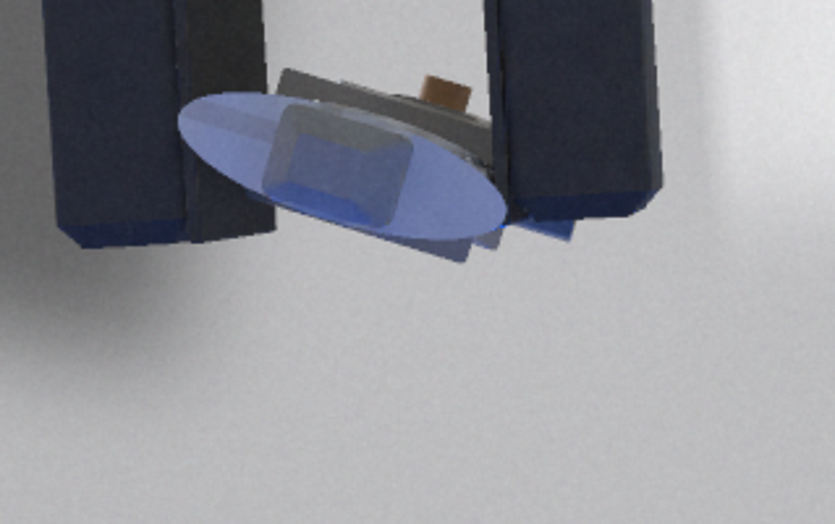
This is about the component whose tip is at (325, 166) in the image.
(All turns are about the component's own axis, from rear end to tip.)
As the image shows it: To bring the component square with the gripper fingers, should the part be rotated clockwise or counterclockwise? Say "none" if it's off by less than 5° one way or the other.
counterclockwise

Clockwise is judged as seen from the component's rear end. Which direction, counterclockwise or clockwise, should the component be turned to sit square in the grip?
clockwise

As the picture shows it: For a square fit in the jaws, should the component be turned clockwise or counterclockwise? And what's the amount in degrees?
counterclockwise, 20.5°

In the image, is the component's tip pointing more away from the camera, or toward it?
toward

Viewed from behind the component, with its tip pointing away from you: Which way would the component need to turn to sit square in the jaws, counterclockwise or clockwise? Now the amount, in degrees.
clockwise, 20.5°
